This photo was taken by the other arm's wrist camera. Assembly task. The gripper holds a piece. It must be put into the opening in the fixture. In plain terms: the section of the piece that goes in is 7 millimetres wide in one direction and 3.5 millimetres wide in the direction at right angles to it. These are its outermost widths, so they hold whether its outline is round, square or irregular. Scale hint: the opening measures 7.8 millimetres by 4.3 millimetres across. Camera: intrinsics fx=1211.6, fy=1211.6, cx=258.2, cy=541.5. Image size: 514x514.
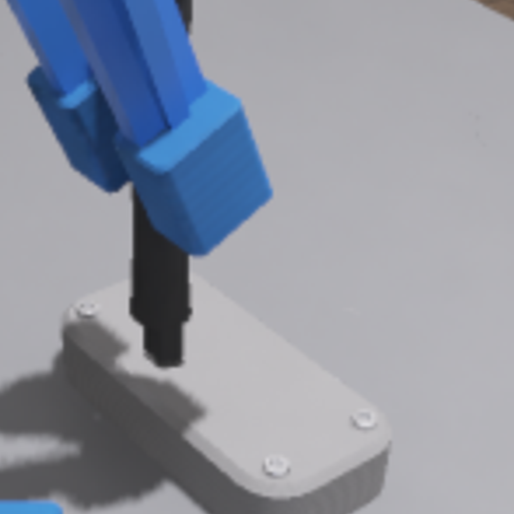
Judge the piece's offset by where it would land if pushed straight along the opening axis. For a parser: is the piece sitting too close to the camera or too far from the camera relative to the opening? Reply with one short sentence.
It is too close to the camera.

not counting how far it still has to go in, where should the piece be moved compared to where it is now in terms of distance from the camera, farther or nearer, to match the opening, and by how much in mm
farther, 11 mm

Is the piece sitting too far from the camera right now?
No
